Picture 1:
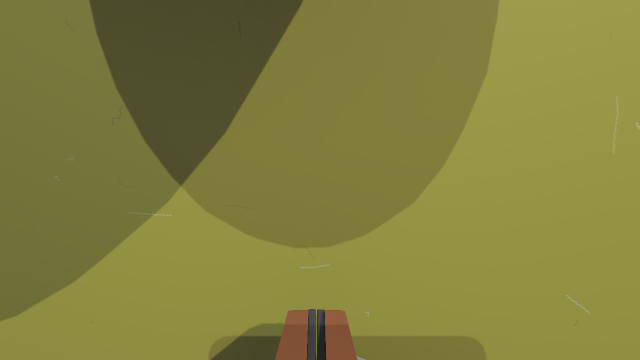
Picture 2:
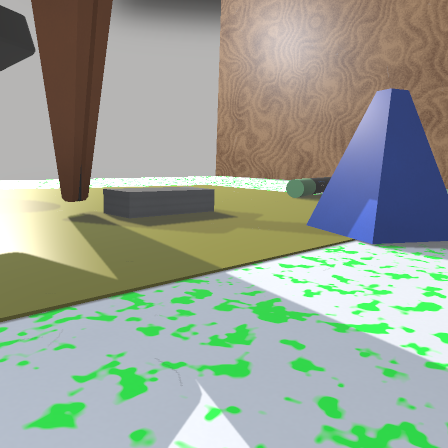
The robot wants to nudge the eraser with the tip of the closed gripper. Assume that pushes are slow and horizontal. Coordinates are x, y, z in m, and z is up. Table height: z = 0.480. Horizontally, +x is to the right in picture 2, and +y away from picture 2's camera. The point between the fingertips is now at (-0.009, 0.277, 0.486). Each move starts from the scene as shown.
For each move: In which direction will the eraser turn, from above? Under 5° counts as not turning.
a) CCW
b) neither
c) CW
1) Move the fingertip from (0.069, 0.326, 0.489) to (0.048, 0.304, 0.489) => b
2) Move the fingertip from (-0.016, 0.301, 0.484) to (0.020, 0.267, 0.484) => a
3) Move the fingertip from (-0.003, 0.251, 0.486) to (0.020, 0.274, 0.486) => b
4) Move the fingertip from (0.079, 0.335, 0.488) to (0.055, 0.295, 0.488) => c
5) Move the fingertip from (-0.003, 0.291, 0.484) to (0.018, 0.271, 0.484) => a
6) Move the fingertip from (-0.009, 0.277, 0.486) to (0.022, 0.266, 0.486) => a
